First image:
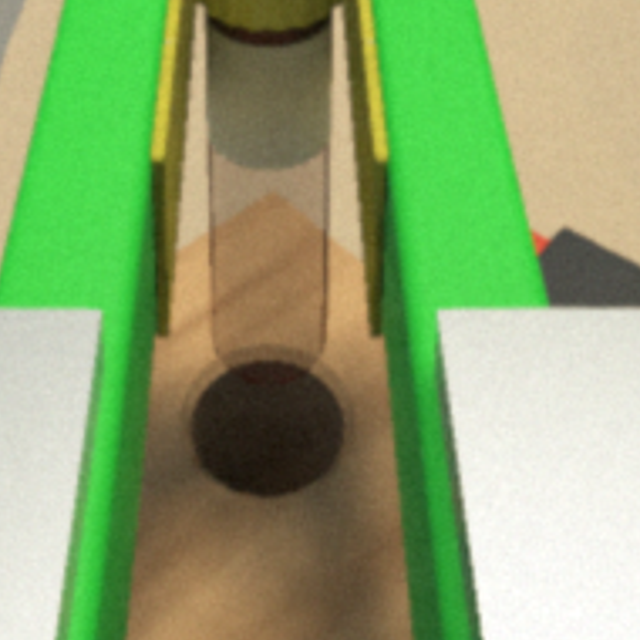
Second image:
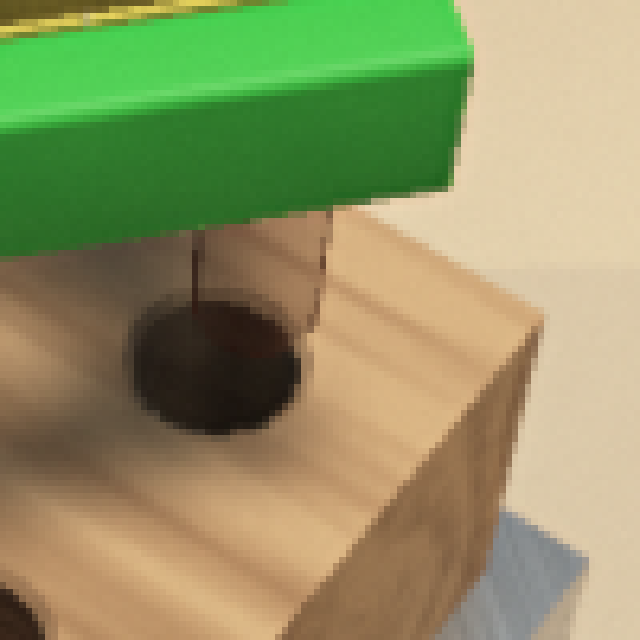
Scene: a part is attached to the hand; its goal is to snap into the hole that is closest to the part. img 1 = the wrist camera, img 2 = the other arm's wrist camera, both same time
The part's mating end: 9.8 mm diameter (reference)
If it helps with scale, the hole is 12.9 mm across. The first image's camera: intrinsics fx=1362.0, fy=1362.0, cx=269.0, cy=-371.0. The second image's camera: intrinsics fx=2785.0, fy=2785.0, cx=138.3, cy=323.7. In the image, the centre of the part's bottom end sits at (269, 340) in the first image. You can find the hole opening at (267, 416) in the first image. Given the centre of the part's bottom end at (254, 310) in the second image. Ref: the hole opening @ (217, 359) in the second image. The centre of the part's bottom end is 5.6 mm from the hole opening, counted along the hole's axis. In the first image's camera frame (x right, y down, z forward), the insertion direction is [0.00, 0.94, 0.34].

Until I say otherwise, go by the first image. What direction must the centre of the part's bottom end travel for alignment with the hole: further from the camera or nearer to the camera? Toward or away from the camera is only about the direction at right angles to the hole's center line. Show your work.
The first image: bottom at (269, 340), hole at (267, 416)
The second image: bottom at (254, 310), hole at (217, 359)
Let g be the gap along the axis, d the offset away from the first image's camera, and s the offset to the right in the first image
s ≈ 0.1 mm
In the first image it looks 5.5 mm out along the axis: 0.65 g + 0.76 d = 5.5
In the second image it looks 2.4 mm across the axis (right is positive): 0.95 d + 0.3 s = 2.4
Solving: g = 5.5 mm, d = 2.5 mm
Answer: Nearer

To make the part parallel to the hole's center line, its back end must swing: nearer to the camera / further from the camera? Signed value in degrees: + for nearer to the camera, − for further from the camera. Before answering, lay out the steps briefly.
Bottom at (269, 340)
30 mm back along its center line: (269, 40)
If it were straight, that would be at (269, 40)
The difference has a component of 0.0 px nearer to the camera
At about 8.1 px/mm, that's 0.0 / 8.1 = 0.0 mm
Its back end leans asin(0.0 / 30) = 0° that way
Answer: 0
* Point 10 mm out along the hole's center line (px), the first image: (267, 324)
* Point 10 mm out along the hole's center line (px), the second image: (224, 277)
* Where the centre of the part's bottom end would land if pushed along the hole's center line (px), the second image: (250, 355)
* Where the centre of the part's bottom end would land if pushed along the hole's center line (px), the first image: (269, 390)

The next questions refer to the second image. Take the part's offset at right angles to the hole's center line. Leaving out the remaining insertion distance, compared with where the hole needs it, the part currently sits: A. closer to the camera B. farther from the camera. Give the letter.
B

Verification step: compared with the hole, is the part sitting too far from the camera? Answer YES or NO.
YES
